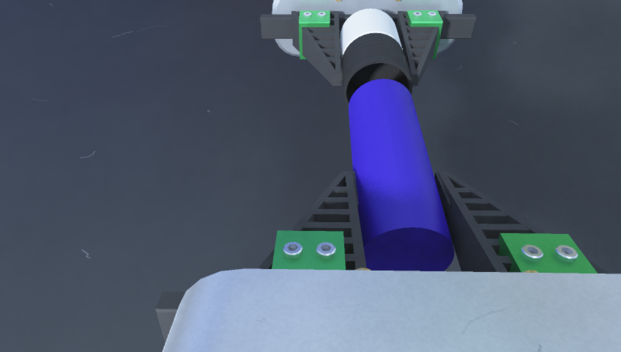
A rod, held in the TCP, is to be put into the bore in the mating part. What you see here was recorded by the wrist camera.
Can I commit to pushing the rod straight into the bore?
Yes. It's lined up and straight, so guide it straight in.
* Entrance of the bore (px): (377, 91)
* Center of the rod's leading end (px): (380, 107)
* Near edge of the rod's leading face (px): (375, 79)
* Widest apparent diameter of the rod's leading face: 65 px
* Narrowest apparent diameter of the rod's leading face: 53 px
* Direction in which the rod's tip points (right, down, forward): [0.03, -0.67, 0.74]
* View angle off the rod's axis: 34°
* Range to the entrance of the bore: 20.4 cm
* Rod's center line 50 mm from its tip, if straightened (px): (393, 185)
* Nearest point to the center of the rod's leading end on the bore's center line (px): (380, 107)
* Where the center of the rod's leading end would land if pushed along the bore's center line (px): (377, 91)
